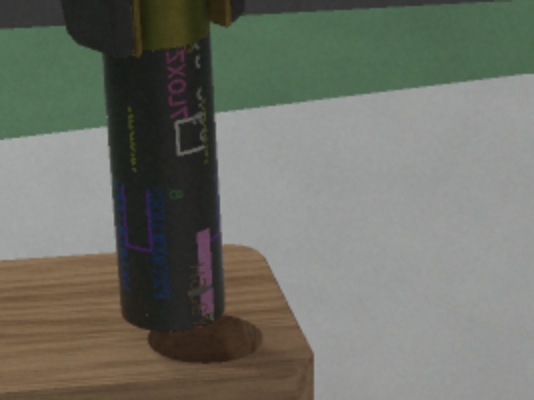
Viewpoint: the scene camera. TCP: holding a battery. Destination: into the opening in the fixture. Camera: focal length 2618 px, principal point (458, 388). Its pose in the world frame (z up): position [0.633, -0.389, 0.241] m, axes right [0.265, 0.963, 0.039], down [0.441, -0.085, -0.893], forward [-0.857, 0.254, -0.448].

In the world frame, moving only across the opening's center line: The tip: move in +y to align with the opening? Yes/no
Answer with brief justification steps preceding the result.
Move right ≈ 5.6 mm, along [0.17, 0.98, 0.00]
Move away from the camera ≈ 1.3 mm, along [-0.98, 0.17, 0.00]
y: 5.6 × 0.98 + 1.3 × 0.17 = 5.7 mm
Answer: Yes
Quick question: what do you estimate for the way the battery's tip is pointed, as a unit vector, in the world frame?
[0.00, 0.05, -1.00]
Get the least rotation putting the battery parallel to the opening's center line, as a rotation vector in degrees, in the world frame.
[-3, 0, 0]
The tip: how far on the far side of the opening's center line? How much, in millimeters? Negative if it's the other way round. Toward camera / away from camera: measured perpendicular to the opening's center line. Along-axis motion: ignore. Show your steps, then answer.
Tip at (173, 310), opening at (205, 338)
Gap along the axis ≈ 6.0 mm
Pushed straight in, it lands at (173, 341)
Its miss has a component of 3.2 px towards the camera
Scale that way ≈ 2.45 px/mm
Offset = 3.2 / 2.45 = 1.3 mm
Answer: -1.3
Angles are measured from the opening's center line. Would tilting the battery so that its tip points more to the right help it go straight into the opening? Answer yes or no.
no
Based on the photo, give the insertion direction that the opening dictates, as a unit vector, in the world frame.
[0.00, 0.00, -1.00]
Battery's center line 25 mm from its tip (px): (164, 178)
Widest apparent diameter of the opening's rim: 116 px
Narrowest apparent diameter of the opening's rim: 50 px
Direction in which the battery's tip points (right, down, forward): [0.01, 0.89, 0.46]
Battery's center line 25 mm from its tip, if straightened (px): (172, 178)
